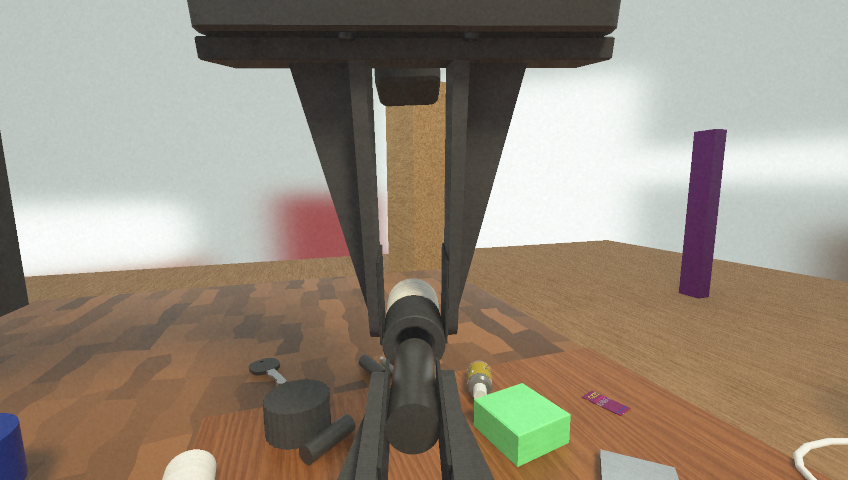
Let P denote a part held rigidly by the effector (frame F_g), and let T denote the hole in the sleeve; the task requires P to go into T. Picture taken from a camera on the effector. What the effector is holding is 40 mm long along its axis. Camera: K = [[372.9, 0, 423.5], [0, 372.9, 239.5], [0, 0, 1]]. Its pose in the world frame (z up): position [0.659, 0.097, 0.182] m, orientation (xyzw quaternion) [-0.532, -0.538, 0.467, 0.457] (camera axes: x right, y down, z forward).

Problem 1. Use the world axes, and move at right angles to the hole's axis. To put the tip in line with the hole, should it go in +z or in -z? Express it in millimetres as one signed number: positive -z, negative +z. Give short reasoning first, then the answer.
Move right ≈ 0.0 mm, along [-0.05, 1.00, 0.02]
Move away from the camera ≈ 0.0 mm, along [-0.09, 0.01, -1.00]
z: 0.0 × 0.02 + 0.0 × -1.0 = 0.0 mm
Answer: 0.0

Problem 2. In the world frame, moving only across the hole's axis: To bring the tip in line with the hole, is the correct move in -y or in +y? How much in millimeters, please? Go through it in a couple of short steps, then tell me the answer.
Move right ≈ 0.0 mm, along [-0.05, 1.00, 0.02]
Move away from the camera ≈ 0.0 mm, along [-0.09, 0.01, -1.00]
y: 0.0 × 1.0 + 0.0 × 0.01 = 0.0 mm
Answer: 0.0 mm

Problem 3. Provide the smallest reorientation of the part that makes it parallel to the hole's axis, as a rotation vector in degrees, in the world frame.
[0, 6, 1]

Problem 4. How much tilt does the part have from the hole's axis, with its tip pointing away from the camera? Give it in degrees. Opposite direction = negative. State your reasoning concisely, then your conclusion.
Tip at (414, 356)
30 mm back along its center line: (413, 405)
If it were straight, that would be at (416, 416)
The difference has a component of 10.1 px towards the camera
At about 3.2 px/mm, that's 10.1 / 3.2 = 3.2 mm
Its tail end leans asin(3.2 / 30) = 6° that way, so its tip points away from the camera
Answer: 6

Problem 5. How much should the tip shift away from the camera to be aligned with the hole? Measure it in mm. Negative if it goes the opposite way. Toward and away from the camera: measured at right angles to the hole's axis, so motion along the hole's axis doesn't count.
0.0

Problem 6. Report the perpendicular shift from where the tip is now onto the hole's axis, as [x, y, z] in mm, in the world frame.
[0.0, 0.0, 0.0]

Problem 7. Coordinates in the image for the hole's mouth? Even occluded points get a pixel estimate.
(414, 345)

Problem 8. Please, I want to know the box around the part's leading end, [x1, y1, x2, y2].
[395, 338, 433, 374]

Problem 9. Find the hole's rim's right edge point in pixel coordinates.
(432, 344)

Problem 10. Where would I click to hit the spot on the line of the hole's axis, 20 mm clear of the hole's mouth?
(415, 377)

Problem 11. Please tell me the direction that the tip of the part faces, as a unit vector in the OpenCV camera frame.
[-0.02, -0.13, 0.99]

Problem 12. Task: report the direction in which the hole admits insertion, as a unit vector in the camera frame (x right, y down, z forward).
[-0.04, -0.24, 0.97]

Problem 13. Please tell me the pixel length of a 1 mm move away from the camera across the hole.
2.5

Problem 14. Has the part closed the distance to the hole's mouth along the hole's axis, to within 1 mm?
No

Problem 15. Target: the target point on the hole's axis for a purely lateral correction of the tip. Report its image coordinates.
(414, 356)

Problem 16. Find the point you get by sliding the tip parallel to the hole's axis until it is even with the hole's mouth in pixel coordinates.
(414, 345)
